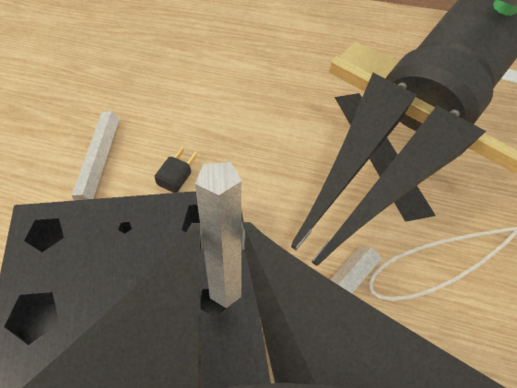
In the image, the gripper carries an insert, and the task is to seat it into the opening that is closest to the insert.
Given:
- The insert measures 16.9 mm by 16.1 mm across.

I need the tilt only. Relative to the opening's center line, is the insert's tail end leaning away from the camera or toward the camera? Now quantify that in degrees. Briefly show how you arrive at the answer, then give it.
If it were straight, the insert would be seen about 20° from end-on
It's seen about 27° from end-on
Its tail end leans 27 - 20 = 7° away from the camera, so its tip points toward the camera
Answer: Away, 7°
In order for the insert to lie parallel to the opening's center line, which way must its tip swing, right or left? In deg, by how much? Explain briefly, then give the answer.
Tip at (225, 292)
50 mm back along its center line: (222, 241)
If it were straight, that would be at (230, 253)
The difference has a component of 9.6 px left
At about 2.26 px/mm, that's 9.6 / 2.26 = 4.2 mm
Its tail end leans asin(4.2 / 50) = 5° that way, so its tip points right
Answer: Left, 5°
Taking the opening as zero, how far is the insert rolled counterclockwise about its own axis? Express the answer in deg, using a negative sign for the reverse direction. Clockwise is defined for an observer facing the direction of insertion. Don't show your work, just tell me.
-4
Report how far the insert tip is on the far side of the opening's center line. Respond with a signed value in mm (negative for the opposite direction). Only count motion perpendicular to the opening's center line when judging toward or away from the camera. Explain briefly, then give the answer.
Tip at (225, 292), opening at (213, 301)
Gap along the axis ≈ 23.8 mm
Pushed straight in, it lands at (223, 306)
Its miss has a component of 4.0 px toward the camera
Scale that way ≈ 1.61 px/mm
Offset = 4.0 / 1.61 = 2.5 mm
Answer: -2.5
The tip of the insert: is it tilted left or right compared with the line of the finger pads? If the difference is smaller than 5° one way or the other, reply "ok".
ok
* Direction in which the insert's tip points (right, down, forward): [0.10, 0.63, 0.77]
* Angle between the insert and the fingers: 56°
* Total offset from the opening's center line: 6.8 mm
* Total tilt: 8°
